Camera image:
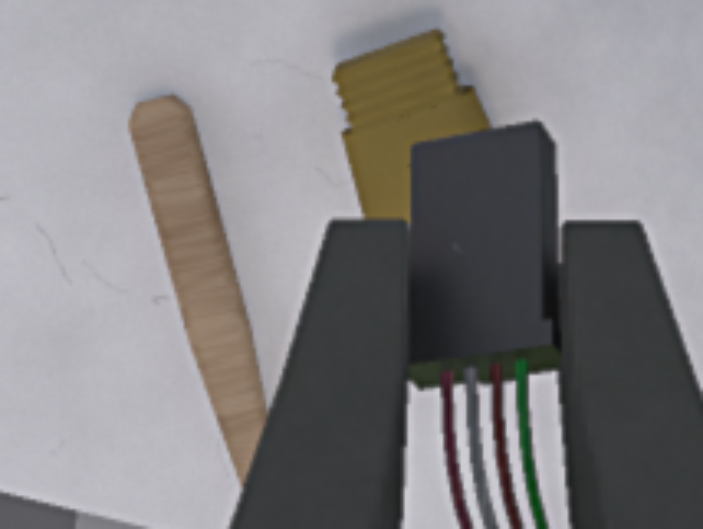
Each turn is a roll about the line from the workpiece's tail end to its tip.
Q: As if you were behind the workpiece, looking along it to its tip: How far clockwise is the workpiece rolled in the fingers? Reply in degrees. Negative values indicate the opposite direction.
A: -21
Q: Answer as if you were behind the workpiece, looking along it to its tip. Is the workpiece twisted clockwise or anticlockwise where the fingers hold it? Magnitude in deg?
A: anticlockwise, 21°
